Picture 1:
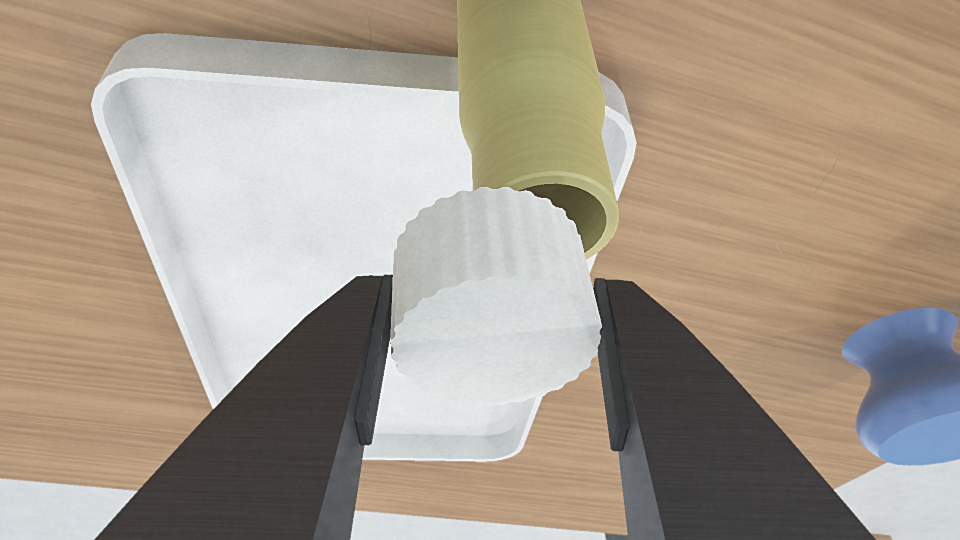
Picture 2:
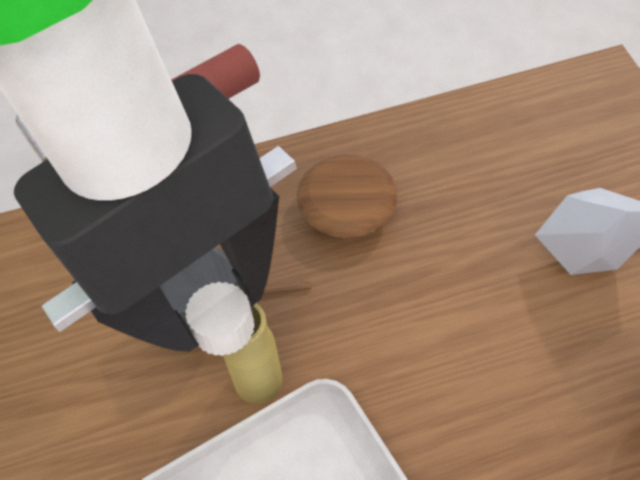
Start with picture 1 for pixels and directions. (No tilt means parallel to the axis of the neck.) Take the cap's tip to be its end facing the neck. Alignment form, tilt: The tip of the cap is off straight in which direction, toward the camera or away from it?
The tip is off straight by 4° away from the camera.
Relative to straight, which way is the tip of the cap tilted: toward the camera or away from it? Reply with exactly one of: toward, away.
away
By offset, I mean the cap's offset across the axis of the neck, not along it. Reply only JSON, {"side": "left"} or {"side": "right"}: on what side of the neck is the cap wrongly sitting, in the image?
{"side": "left"}
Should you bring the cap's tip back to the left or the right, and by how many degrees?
The right, 2°
